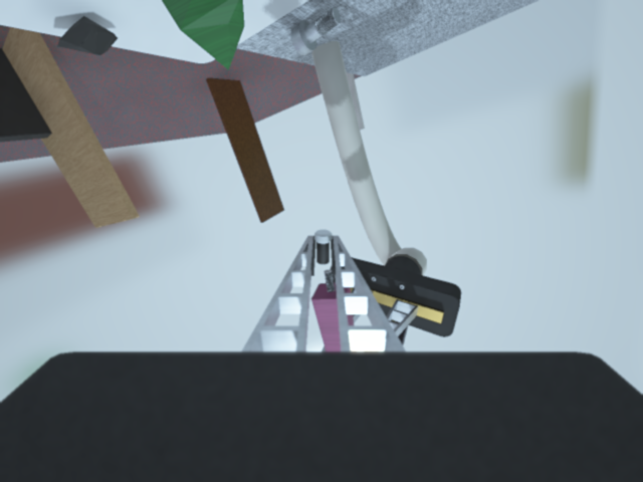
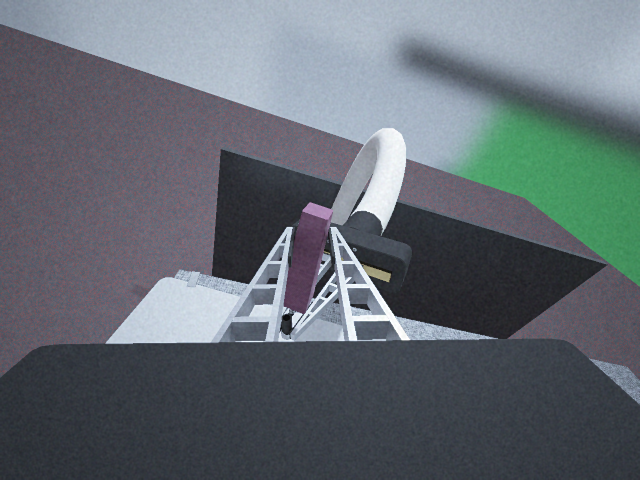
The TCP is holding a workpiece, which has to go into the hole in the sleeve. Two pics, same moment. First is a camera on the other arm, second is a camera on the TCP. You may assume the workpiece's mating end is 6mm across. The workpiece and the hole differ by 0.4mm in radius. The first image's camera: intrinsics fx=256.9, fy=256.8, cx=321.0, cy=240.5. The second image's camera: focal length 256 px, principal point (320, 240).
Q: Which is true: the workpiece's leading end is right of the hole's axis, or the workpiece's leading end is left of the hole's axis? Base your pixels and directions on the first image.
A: right

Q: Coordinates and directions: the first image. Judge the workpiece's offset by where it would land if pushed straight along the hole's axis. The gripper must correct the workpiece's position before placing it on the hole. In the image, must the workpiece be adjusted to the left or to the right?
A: To the left

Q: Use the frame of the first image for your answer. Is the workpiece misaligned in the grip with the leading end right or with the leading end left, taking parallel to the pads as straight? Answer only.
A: left

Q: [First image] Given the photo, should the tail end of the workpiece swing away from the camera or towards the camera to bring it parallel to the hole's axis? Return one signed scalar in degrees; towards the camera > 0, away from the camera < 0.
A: -7

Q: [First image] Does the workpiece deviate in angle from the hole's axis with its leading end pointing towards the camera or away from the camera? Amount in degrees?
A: away, 7°

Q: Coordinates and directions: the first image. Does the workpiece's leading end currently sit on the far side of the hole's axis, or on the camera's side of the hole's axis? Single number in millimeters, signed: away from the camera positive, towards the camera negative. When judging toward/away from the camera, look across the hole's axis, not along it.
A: -4

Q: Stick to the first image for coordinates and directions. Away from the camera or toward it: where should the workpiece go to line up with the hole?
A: Away from it

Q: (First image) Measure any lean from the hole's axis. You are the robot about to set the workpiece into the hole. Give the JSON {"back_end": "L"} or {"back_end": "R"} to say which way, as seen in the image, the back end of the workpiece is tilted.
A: {"back_end": "R"}
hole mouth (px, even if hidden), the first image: (323, 261)
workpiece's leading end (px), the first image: (327, 270)
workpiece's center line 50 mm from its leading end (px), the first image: (337, 327)
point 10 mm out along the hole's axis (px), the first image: (322, 273)
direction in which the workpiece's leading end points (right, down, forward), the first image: [-0.17, -0.94, -0.28]
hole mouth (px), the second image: (286, 317)
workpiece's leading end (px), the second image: (292, 311)
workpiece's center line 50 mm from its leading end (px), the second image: (303, 268)
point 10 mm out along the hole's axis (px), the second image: (286, 310)
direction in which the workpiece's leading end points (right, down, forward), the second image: [-0.23, 0.83, 0.51]
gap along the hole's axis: 6 mm
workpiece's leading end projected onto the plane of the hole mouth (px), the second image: (292, 315)
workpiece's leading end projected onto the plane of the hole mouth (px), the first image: (327, 264)
